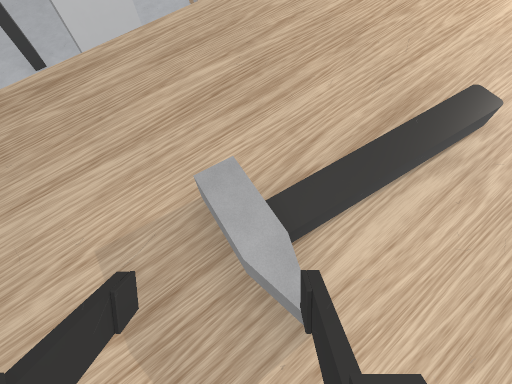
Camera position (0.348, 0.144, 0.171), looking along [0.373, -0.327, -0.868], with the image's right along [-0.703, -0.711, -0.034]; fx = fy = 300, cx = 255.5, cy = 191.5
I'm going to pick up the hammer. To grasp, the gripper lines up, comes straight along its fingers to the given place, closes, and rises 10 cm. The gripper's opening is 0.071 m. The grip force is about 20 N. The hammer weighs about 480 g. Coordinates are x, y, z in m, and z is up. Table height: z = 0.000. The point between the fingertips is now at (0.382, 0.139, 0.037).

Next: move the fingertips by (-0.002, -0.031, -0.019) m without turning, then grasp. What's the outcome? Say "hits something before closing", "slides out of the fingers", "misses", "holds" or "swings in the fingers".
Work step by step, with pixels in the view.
Open fingertips: (202, 257) and (339, 256)
Their height above the table: 0.018 m
Way in: clear.
The fingers overlap it by 0.019 m from their tips.
Width at the pads: 0.034 m
Once gripped, the pads press on it about 10° from head-on.
Weight: about 480 g
Center of mass: (266, 221)
The pads can hold that.
Answer: holds
